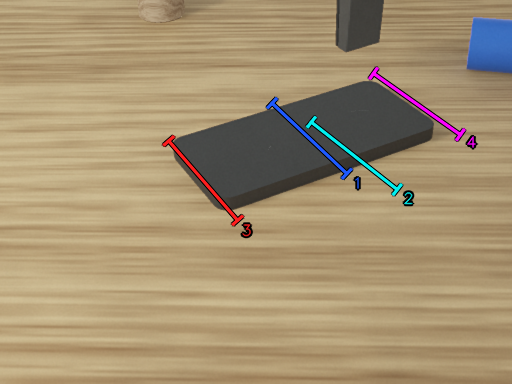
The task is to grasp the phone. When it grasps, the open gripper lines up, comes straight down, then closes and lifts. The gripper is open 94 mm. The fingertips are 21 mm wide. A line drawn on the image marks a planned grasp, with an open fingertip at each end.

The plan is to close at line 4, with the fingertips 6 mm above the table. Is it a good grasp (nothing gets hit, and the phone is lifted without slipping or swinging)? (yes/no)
no
